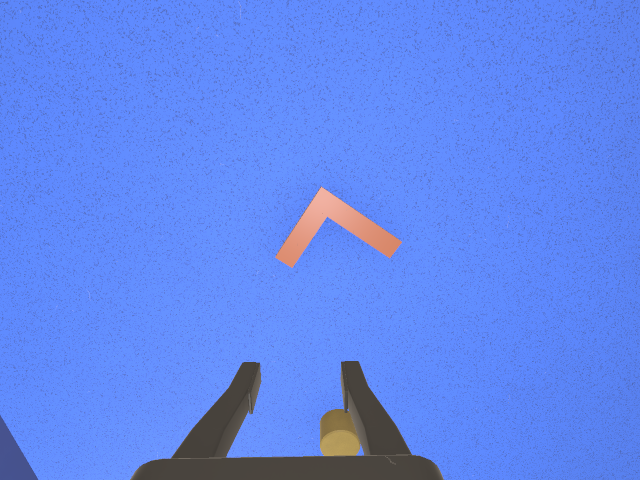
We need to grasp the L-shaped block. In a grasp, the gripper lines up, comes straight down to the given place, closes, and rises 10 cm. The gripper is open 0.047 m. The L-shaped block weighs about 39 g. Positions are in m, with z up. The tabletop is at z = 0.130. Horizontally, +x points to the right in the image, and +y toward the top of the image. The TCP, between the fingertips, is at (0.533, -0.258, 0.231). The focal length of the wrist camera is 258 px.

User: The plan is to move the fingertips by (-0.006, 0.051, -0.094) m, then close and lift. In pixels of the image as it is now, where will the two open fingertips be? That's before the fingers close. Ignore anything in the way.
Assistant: (273, 246) and (325, 246)

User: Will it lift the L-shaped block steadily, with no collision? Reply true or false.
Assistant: true
